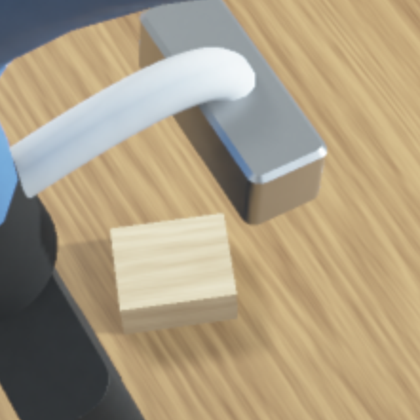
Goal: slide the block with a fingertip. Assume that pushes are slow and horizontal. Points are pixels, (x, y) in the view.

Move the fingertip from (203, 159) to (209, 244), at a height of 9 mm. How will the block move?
It slides, and turns clockwise by about 10° (seen from above).
